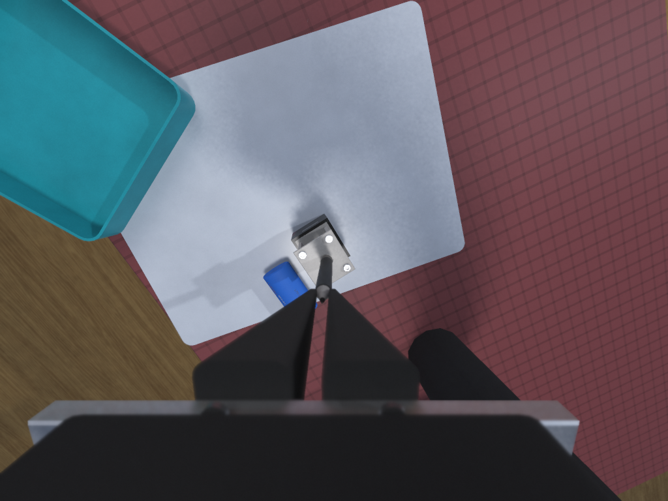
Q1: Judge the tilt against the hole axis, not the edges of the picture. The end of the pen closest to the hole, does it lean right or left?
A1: It leans right.
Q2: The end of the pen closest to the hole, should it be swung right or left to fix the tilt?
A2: It should be swung left.
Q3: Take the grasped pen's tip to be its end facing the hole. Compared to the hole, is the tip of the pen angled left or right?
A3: Right.
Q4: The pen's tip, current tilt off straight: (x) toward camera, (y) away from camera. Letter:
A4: y
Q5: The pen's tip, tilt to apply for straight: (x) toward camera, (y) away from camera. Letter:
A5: x
